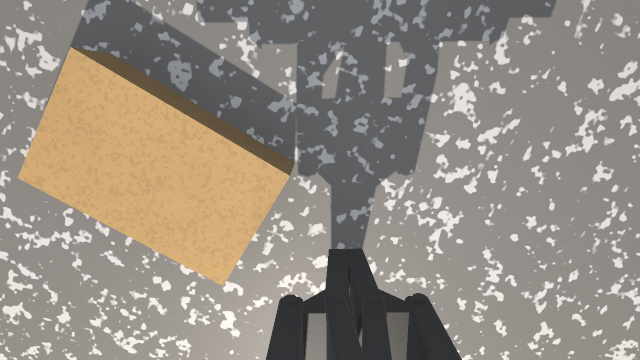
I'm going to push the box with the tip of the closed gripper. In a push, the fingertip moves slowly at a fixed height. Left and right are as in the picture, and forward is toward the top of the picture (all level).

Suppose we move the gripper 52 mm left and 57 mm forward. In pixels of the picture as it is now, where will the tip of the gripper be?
[223, 147]

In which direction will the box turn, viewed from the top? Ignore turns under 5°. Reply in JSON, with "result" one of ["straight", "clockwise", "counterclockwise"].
{"result": "counterclockwise"}
